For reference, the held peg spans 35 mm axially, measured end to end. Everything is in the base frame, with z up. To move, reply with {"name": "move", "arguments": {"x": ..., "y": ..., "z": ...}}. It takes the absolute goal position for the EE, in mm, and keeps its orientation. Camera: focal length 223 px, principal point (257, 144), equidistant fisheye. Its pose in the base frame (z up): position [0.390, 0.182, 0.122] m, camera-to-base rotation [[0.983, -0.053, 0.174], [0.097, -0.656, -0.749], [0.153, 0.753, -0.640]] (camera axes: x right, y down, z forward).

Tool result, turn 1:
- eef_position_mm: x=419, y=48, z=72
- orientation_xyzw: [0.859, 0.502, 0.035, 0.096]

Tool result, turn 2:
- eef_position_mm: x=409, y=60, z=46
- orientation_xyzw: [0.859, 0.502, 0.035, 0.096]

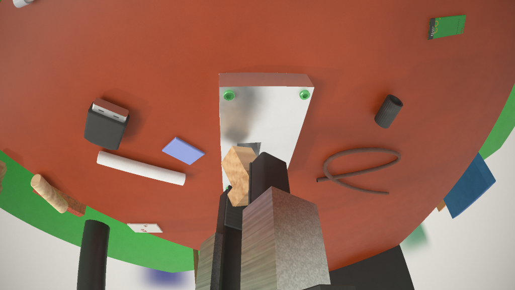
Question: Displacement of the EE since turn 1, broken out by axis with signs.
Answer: x=-10, y=12, z=-26

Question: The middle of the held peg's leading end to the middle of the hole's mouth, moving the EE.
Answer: {"name": "move", "arguments": {"x": 419, "y": 53, "z": 37}}

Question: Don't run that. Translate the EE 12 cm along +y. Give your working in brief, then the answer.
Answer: Now at x=409, y=60, z=46
Move by x=0, y=120, z=0
x: 409 + 0 = 409
y: 60 + 120 = 180
z: 46 + 0 = 46
Answer: {"name": "move", "arguments": {"x": 409, "y": 180, "z": 46}}
